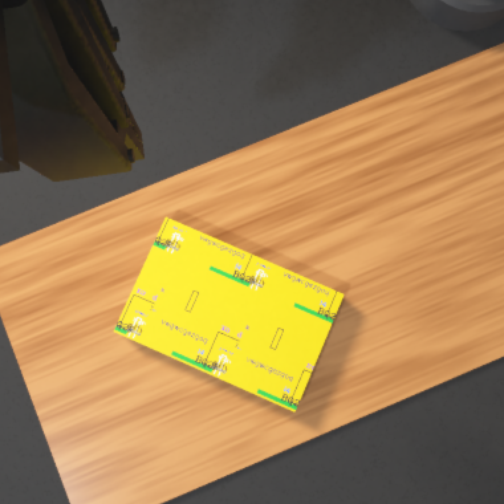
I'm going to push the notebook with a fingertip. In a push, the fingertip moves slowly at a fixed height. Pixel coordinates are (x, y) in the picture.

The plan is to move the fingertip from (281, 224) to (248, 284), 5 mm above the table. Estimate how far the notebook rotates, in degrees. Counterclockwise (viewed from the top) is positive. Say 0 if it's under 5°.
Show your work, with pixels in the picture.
In the picture, it goes mostly down.
The center of mass is at (229, 312).
The push's line passes through the center of mass.
Pushing down, through the center of mass, slides it with almost no turn.
Answer: 0
